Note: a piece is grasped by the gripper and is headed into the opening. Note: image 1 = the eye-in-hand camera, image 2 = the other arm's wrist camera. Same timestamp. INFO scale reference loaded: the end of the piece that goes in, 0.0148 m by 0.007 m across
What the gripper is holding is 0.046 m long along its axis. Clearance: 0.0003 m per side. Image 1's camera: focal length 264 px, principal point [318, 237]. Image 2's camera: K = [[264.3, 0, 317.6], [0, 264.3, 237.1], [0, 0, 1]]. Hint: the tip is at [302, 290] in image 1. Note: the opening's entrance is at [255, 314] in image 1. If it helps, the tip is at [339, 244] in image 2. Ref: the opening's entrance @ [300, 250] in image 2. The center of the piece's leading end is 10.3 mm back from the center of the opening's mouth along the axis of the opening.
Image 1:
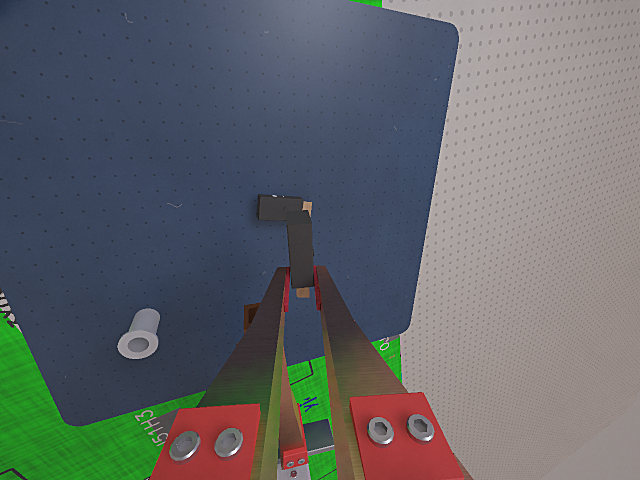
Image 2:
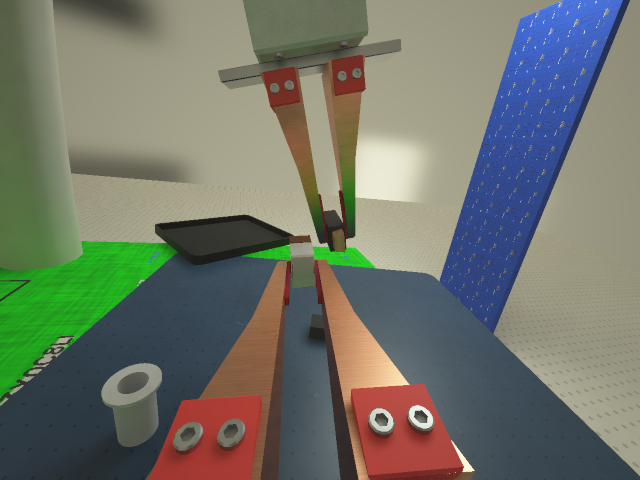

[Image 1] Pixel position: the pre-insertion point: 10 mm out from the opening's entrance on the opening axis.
[253, 300]
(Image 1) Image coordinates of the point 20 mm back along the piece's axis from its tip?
[300, 261]
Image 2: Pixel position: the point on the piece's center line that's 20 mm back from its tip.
[334, 233]
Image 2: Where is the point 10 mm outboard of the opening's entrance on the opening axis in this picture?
[299, 244]
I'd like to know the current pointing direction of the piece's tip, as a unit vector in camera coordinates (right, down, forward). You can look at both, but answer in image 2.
[0.12, 0.39, -0.91]
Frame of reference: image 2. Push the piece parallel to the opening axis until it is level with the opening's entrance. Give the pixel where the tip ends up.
[343, 250]
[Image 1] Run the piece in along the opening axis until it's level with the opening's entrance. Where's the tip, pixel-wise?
[303, 304]
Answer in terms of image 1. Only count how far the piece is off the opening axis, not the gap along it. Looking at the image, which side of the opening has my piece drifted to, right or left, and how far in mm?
Right, 28.1 mm
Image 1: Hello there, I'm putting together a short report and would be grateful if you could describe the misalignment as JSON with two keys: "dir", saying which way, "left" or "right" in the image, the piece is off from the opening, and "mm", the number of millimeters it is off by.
{"dir": "right", "mm": 28.1}
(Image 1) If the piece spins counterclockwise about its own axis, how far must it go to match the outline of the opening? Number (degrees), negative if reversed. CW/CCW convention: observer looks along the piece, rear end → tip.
5.7
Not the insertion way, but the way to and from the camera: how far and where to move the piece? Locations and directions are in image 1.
2.7 mm closer to the camera
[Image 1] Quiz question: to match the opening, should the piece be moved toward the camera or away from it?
Toward it
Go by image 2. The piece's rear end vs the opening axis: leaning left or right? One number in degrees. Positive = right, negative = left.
0.0
